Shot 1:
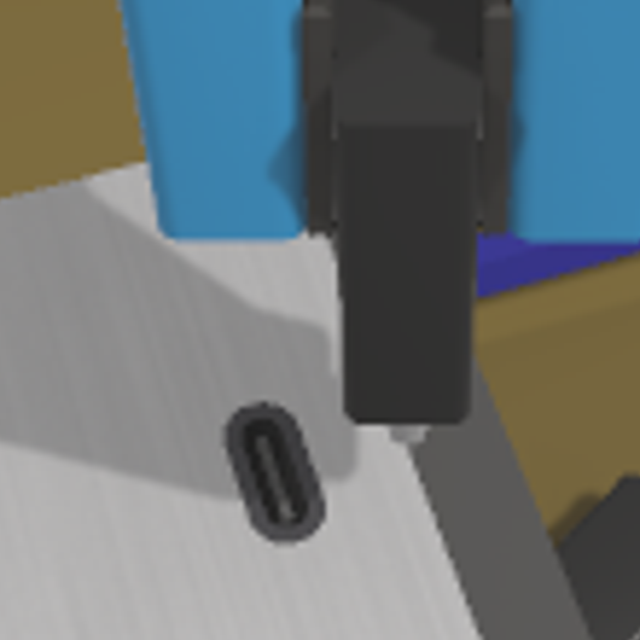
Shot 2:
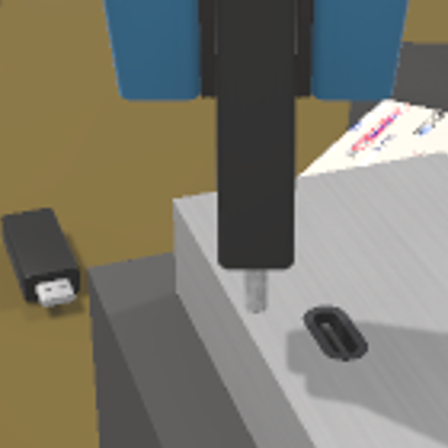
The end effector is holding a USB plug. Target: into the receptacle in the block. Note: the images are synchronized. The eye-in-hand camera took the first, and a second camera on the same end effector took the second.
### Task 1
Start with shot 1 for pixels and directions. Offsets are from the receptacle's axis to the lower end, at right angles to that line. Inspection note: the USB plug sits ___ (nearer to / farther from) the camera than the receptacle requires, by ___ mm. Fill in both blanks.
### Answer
Farther from, 2.0 mm

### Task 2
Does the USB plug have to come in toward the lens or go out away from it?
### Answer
in

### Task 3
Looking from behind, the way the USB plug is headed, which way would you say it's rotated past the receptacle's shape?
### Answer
Clockwise.

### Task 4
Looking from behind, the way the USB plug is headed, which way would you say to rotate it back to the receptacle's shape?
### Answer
Counterclockwise.

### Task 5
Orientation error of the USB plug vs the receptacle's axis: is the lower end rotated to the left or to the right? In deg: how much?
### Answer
Right, 1 deg

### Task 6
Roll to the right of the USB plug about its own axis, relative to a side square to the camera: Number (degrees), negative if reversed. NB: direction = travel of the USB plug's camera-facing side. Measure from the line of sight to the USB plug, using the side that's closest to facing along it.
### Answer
0

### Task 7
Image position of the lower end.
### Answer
(407, 393)

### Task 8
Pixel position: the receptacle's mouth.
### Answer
(274, 472)

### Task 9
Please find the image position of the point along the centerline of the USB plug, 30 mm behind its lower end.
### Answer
(407, 117)

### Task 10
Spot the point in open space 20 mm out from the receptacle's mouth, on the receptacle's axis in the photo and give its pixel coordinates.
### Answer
(266, 312)

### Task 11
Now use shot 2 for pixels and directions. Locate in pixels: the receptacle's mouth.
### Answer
(335, 332)

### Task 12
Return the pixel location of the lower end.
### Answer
(256, 292)

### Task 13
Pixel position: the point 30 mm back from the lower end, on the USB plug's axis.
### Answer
(256, 44)

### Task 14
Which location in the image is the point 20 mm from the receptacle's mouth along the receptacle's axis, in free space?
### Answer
(335, 176)

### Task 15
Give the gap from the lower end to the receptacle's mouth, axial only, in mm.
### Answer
6.8 mm

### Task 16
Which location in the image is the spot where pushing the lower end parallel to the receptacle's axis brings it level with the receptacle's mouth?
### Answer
(257, 345)

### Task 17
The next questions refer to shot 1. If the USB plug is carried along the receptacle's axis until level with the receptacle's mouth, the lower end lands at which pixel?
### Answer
(405, 445)

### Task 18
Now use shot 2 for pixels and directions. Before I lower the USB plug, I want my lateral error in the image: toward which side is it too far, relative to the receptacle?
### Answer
The left.

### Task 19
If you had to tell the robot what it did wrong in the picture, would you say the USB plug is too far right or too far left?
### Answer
I'd say it's too far left.

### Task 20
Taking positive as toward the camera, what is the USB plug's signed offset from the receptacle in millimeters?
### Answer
+2.4 mm
